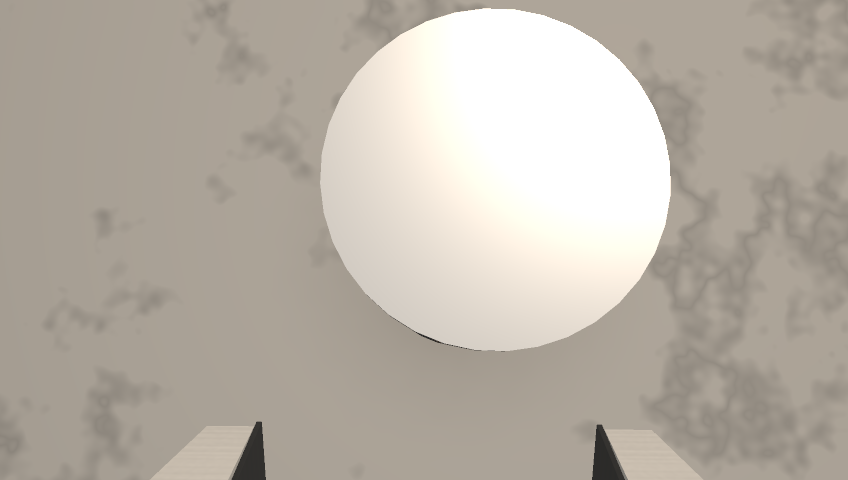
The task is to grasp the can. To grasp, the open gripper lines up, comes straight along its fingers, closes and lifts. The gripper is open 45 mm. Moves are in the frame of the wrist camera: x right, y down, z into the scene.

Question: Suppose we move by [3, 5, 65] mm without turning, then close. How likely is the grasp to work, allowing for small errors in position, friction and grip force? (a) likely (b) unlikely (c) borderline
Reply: b

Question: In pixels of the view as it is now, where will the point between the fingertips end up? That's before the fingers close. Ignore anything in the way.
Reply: [440, 394]

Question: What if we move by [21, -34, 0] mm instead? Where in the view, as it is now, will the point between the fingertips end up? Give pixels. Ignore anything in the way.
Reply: [584, 206]

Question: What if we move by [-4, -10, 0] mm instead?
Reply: [399, 385]

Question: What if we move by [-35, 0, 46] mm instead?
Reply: [251, 387]

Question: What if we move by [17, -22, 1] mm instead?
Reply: [554, 298]

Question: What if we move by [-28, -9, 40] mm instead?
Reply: [282, 349]
